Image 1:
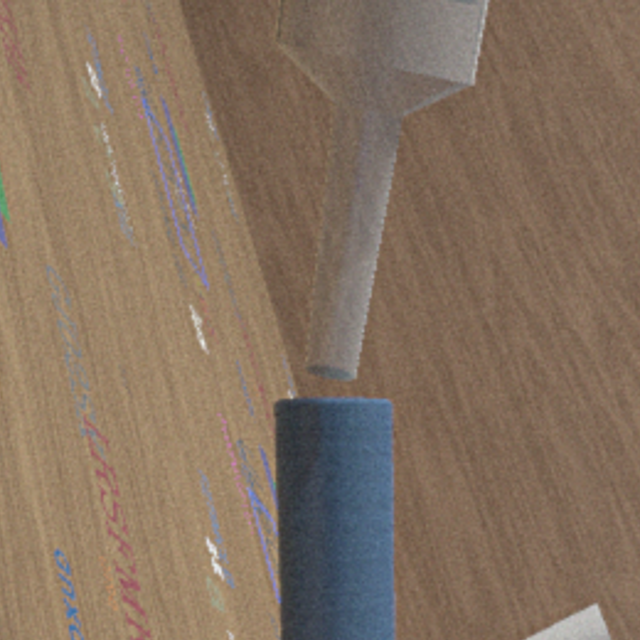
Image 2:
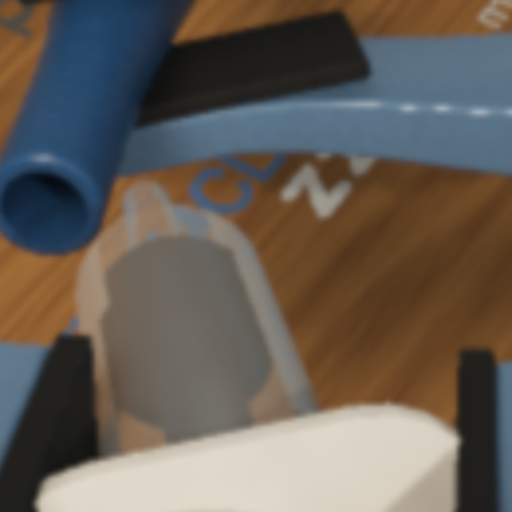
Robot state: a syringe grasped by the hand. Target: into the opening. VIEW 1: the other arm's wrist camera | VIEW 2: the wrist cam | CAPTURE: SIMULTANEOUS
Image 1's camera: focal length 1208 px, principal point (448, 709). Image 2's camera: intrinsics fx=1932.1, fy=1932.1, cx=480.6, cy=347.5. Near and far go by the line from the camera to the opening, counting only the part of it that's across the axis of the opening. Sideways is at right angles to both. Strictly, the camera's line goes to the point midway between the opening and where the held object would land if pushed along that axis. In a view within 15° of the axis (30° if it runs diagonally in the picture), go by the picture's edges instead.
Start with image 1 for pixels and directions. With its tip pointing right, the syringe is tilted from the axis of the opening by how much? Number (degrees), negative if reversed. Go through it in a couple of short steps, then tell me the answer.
Tip at (330, 372)
20 mm back along its center line: (369, 99)
If it were straight, that would be at (324, 103)
The difference has a component of 43.8 px right
At about 13.39 px/mm, that's 43.8 / 13.39 = 3.3 mm
Its rear end leans asin(3.3 / 20) = 9° that way, so its tip points left
So: -9
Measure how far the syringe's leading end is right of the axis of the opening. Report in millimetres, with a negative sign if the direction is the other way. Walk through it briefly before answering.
Tip at (330, 372), opening at (333, 399)
Gap along the axis ≈ 1.8 mm
Pushed straight in, it lands at (330, 395)
Its miss has a component of 2.6 px left
Scale that way ≈ 11.86 px/mm
Offset = 2.6 / 11.86 = 0.2 mm
So: -0.2
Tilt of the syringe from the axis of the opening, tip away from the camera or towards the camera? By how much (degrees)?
Away, 17°
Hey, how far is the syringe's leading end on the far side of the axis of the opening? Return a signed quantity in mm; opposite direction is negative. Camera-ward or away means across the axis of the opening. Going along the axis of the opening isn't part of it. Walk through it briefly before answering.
Image 1: tip at (330, 372), opening at (333, 399)
Image 2: tip at (146, 204), opening at (44, 208)
Let g be the gap along the axis, d the offset away from image 1's camera, and s the offset to the right in image 1
s ≈ -0.2 mm
In image 1 it looks 2.1 mm out along the axis: 1.0 g - 0.03 d = 2.1
In image 2 it looks 8.0 mm across the axis (right is positive): -0.82 d - 0.57 s = 8.0
Solving: g = 1.8 mm, d = -9.6 mm
So: -9.6
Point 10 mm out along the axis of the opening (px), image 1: (330, 280)
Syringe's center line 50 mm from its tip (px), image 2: (213, 445)
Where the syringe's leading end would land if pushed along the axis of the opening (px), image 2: (149, 193)
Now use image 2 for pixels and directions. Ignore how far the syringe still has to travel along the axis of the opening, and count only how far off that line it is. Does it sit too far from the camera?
No.
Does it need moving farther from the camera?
Yes.
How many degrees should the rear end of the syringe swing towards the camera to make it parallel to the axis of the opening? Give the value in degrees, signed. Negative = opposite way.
-17
